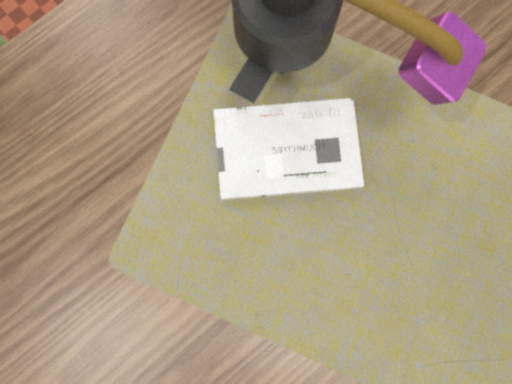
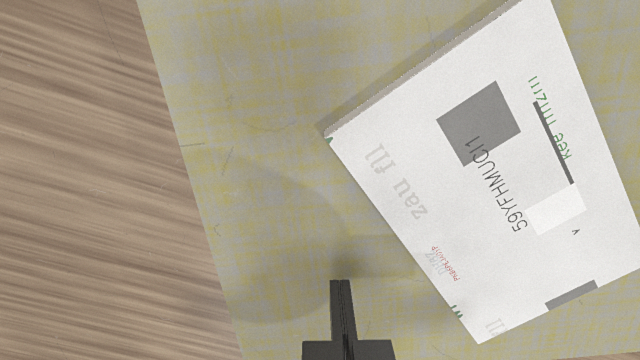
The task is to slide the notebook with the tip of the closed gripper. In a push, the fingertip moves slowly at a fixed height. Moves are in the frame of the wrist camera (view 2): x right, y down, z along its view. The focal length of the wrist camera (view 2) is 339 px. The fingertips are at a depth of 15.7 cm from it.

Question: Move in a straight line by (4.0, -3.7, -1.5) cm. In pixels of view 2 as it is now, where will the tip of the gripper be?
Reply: (437, 216)

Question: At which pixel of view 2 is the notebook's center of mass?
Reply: (496, 199)

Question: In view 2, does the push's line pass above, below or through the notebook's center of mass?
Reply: Above it

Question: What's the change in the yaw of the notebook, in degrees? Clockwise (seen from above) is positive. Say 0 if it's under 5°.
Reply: 10
